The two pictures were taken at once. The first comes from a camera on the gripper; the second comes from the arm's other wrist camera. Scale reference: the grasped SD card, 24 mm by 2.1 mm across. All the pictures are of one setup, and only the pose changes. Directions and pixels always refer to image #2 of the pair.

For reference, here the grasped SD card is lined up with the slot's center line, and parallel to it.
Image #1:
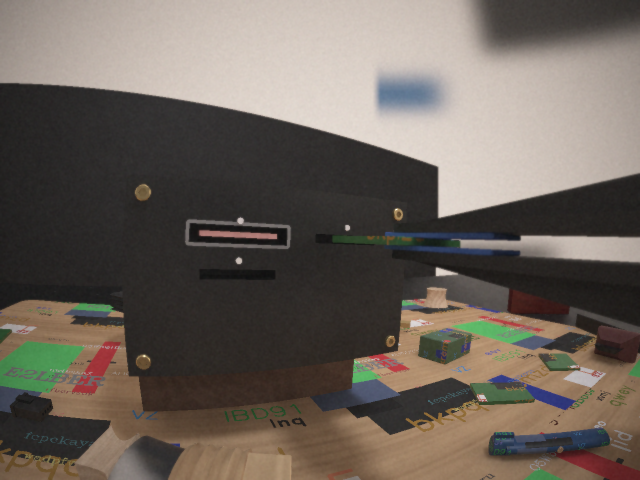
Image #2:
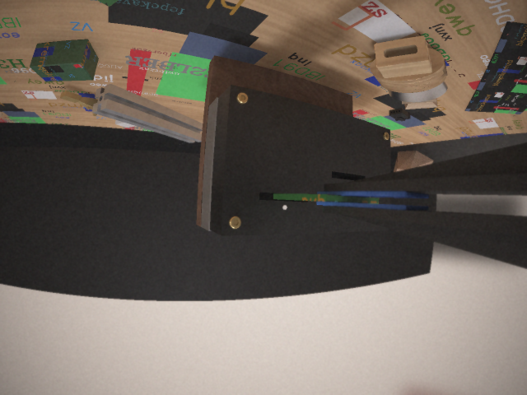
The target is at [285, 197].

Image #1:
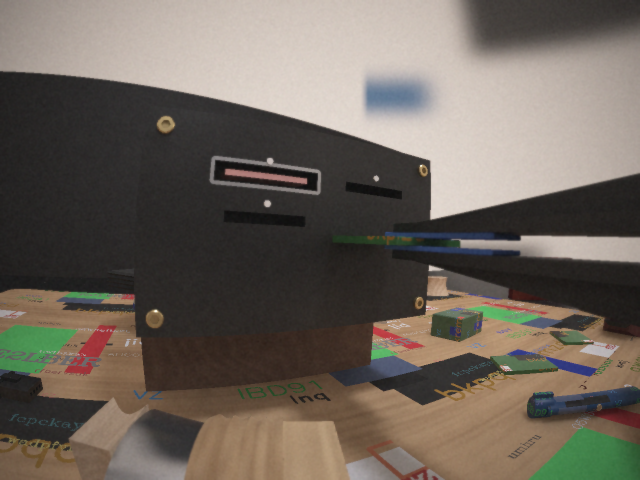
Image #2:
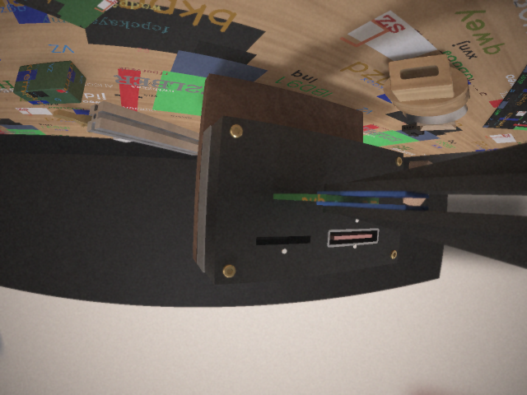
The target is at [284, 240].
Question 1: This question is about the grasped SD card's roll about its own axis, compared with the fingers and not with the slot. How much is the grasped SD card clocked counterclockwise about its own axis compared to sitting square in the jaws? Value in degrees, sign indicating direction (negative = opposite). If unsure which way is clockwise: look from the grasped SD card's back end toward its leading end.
0.0
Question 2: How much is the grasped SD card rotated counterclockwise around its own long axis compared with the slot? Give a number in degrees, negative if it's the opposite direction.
0.0
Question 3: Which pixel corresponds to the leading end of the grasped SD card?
[298, 197]
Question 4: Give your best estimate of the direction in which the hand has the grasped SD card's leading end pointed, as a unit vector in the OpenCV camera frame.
[-0.44, -0.02, 0.90]
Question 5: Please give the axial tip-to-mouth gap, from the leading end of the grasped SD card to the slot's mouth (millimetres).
1 mm

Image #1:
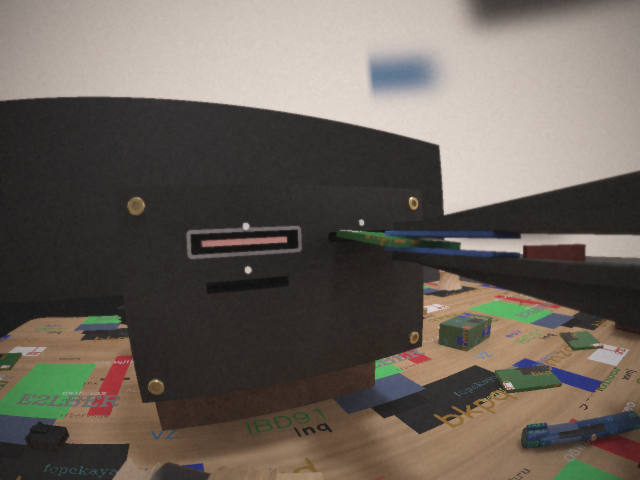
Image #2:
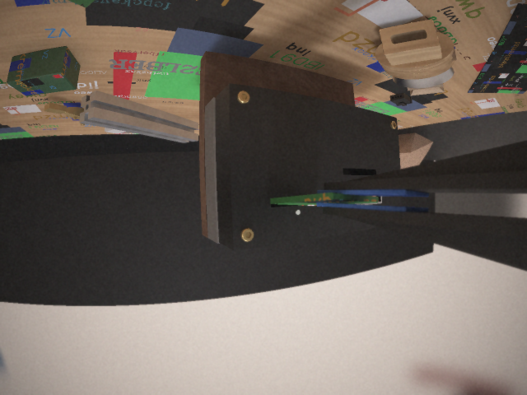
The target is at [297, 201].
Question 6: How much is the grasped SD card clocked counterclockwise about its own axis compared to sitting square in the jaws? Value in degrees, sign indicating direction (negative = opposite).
-0.2
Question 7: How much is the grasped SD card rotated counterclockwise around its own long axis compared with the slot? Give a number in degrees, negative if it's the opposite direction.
-5.2
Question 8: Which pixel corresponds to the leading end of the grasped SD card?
[294, 202]
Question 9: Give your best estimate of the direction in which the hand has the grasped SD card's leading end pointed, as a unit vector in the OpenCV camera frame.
[-0.54, 0.06, 0.84]
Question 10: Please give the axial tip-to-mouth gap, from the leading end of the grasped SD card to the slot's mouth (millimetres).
1 mm

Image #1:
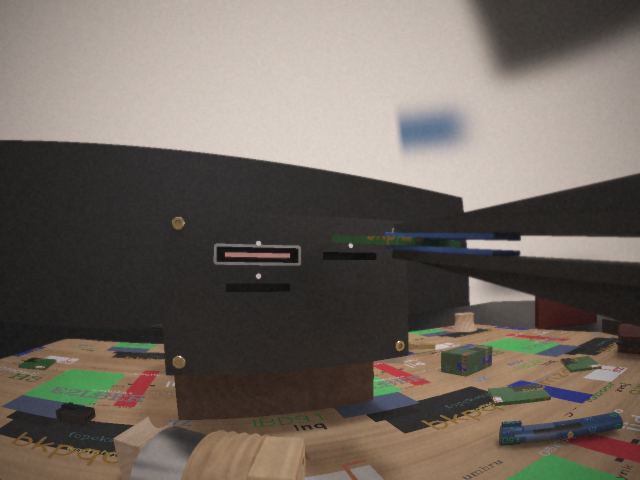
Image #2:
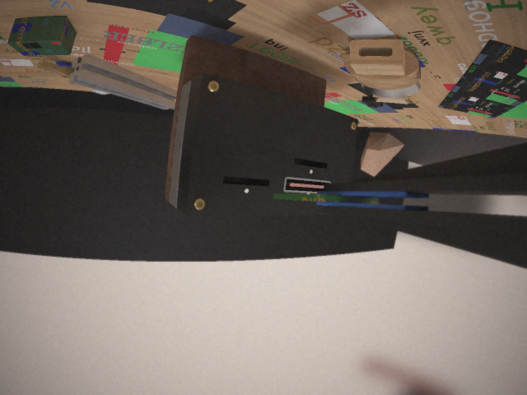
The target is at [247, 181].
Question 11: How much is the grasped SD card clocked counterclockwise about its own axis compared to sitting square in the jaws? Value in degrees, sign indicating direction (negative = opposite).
0.0
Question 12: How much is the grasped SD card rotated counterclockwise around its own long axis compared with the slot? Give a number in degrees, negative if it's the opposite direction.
-0.3
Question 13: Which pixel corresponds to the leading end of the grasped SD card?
[298, 197]
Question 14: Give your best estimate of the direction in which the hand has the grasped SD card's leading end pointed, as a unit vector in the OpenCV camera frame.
[-0.44, -0.02, 0.90]
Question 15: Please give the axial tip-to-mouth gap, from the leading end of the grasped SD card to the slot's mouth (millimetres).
28 mm

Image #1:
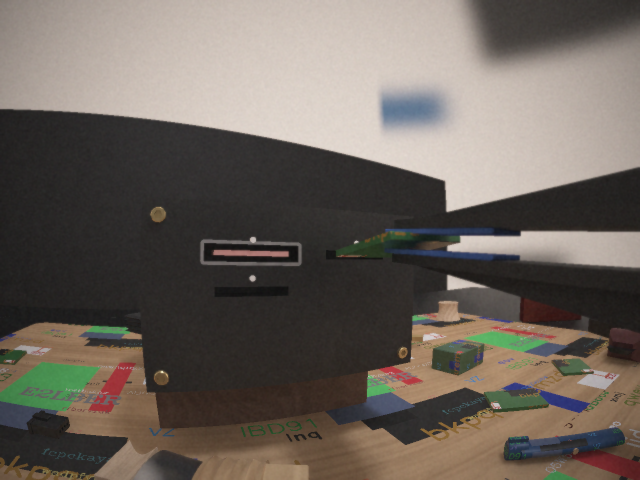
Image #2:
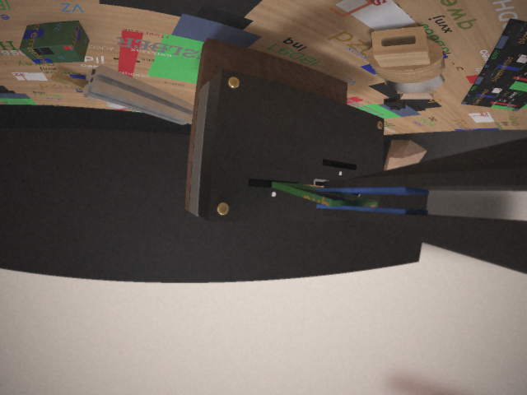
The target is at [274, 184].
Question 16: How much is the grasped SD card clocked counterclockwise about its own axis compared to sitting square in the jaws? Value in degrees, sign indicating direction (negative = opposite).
0.5
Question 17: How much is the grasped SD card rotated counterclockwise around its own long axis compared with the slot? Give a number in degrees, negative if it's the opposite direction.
-0.3
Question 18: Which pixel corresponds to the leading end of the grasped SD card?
[296, 186]
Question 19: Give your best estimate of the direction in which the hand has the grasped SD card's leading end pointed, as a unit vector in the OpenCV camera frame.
[-0.51, -0.21, 0.84]
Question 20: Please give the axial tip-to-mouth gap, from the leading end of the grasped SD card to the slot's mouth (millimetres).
13 mm
